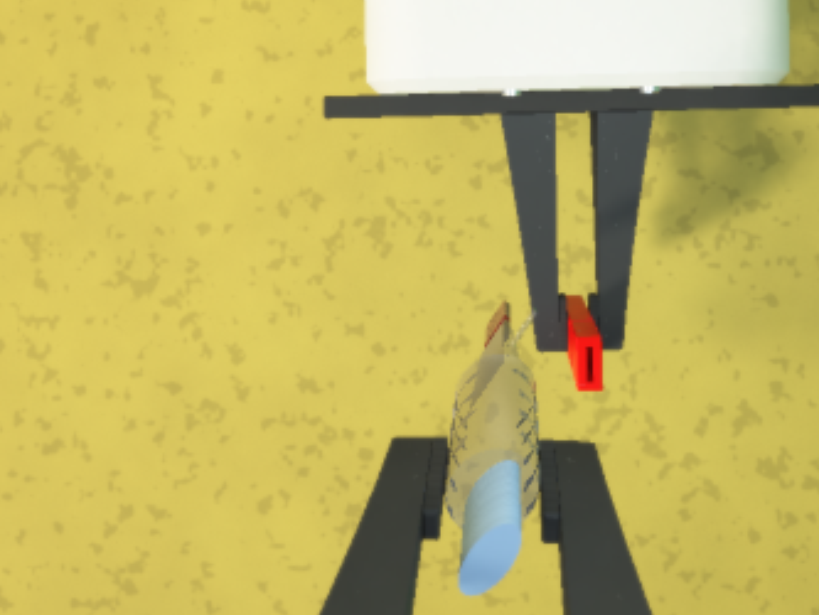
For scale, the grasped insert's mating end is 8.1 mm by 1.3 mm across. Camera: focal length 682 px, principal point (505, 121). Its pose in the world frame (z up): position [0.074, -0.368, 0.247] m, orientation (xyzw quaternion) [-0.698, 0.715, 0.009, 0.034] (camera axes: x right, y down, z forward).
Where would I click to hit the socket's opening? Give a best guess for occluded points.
(589, 364)
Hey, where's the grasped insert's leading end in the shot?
(498, 312)
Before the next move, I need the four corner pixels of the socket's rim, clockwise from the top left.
(585, 346), (592, 346), (593, 381), (586, 382)
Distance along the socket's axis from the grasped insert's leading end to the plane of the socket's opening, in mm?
6.0 mm
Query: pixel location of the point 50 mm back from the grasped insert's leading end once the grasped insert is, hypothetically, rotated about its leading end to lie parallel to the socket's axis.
(493, 391)
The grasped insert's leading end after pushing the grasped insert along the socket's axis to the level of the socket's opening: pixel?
(498, 305)
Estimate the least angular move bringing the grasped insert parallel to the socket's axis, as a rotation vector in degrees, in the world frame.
[0, 12, 1]
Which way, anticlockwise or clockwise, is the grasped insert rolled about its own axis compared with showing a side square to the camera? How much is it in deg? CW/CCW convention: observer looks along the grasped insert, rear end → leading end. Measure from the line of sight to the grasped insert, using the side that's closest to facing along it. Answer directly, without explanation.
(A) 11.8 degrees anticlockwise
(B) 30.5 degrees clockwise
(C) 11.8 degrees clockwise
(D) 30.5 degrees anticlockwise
B
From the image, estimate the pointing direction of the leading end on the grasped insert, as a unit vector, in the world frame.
[0.22, 0.05, -0.97]
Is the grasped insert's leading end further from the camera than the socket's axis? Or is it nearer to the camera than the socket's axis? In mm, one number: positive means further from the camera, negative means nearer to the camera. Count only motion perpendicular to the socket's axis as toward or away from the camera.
-17.6
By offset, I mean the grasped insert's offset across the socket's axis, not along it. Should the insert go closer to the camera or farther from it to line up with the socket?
Farther
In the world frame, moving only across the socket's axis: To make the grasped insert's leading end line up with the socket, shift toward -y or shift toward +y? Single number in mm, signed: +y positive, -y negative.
-21.4
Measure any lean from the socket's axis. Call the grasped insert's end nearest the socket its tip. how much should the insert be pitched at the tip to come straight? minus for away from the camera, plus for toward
-12.2°
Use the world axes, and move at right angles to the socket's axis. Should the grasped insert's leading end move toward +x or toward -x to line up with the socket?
-x
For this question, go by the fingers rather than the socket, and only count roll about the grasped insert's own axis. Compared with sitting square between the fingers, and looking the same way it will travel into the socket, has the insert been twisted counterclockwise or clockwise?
clockwise
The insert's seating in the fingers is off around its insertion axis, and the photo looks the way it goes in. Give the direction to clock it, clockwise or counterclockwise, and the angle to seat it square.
counterclockwise, 30.9°
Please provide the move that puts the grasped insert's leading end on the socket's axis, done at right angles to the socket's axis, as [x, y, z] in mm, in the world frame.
[-14.4, -21.4, -1.3]
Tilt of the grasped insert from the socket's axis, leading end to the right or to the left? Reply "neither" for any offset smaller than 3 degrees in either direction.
neither
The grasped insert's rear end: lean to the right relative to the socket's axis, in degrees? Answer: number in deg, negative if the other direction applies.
-2.3
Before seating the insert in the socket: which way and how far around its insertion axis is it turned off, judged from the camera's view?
clockwise 33.8°
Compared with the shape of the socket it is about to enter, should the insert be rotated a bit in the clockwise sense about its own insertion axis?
No
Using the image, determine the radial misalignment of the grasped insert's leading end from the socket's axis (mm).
25.8 mm
